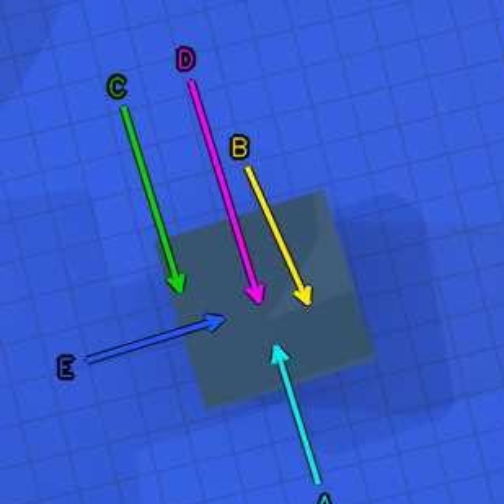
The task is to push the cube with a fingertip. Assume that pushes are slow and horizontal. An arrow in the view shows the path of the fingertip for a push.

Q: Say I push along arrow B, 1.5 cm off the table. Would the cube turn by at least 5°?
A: Yes
